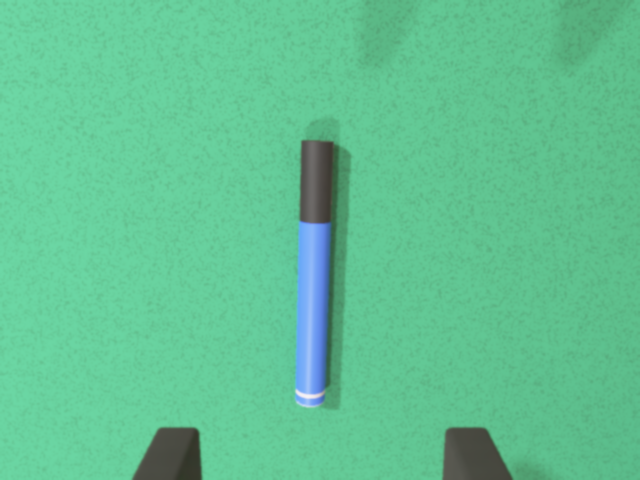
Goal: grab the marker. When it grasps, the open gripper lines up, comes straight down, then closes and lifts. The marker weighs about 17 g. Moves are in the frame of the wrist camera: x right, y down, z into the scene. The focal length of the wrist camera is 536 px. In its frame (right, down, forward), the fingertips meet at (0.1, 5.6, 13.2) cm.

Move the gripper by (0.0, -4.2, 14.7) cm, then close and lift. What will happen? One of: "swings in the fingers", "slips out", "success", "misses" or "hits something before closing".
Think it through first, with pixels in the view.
Open fingertips: (263, 267) and (377, 267)
Their height above the table: 0.7 cm
Way in: clear.
The fingers overlap it by 0.9 cm from their tips.
Width at the pads: 1.5 cm
Once gripped, the pads press on it head-on.
Weight: about 17 g
Center of mass: (313, 276), 0.5 cm horizontally from the middle of where it's gripped
The pads can hold that.
Answer: success
